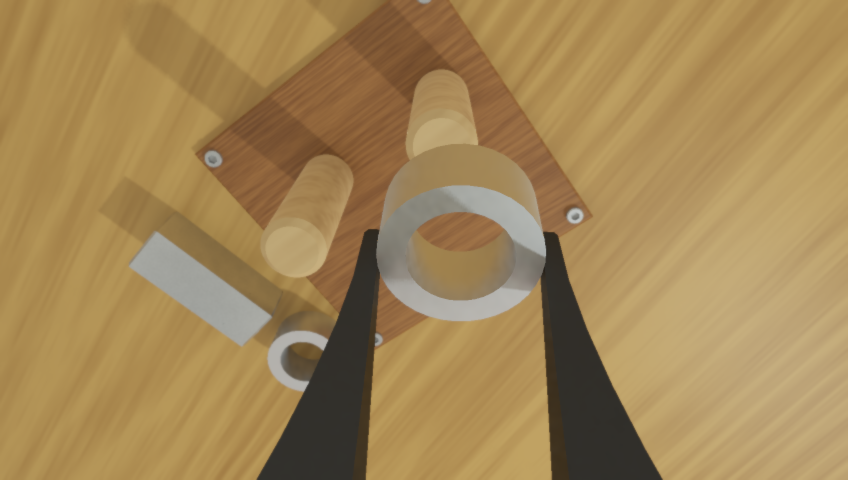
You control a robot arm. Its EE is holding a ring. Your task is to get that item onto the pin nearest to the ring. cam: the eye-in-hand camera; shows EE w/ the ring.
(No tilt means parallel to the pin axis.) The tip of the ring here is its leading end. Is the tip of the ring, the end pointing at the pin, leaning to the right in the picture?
Yes
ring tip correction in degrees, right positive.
-2
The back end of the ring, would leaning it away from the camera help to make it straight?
No
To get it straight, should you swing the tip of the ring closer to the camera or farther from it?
farther
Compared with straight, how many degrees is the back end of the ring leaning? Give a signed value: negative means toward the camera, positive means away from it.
+10°
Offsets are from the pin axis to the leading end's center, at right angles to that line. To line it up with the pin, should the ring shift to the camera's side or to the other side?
the camera's side
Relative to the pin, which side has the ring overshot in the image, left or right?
Right
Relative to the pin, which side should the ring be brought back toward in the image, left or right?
Left
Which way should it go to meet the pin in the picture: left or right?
Left
